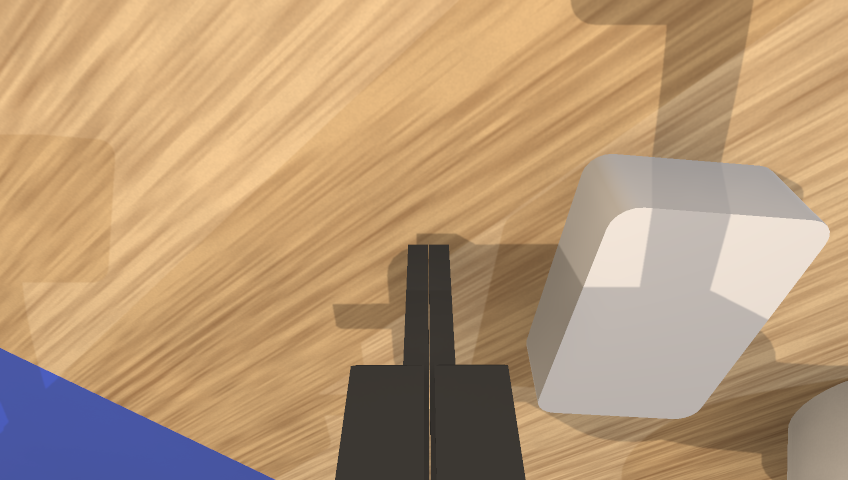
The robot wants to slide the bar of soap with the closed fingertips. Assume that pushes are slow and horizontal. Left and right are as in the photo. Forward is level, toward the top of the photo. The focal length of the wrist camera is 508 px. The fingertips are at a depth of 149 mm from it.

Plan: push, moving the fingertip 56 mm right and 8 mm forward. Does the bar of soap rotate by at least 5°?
Yes.

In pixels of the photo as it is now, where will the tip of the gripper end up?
[626, 251]

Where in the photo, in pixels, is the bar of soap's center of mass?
[646, 301]
